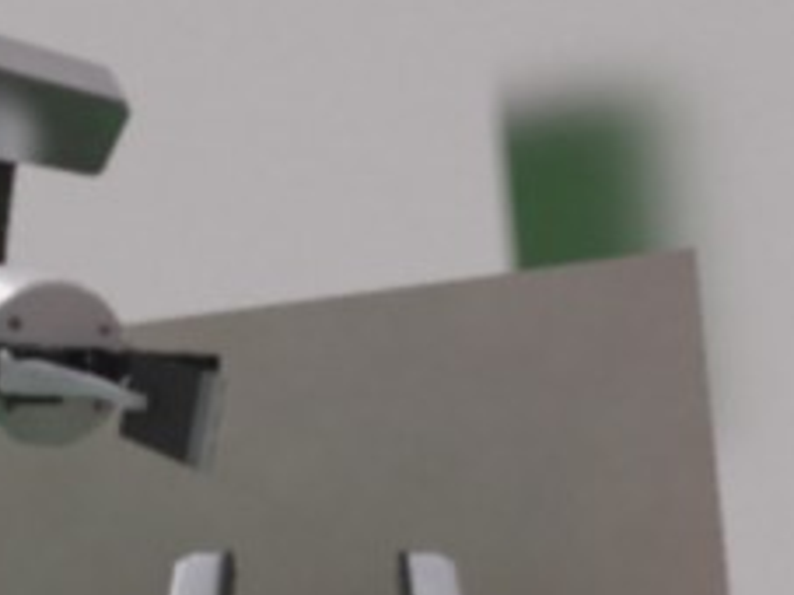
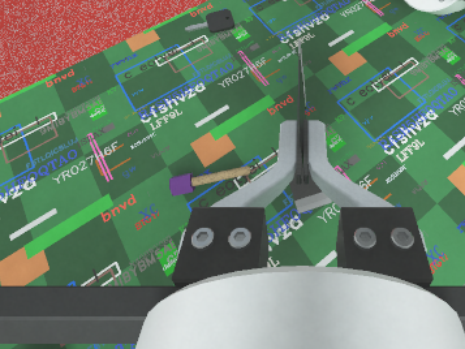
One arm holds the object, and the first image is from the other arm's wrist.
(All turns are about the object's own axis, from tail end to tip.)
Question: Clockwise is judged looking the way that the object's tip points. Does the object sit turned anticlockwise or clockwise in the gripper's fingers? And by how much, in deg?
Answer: Anticlockwise, 5 deg
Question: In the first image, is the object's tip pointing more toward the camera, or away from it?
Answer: Toward
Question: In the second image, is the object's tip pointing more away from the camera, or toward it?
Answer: Away
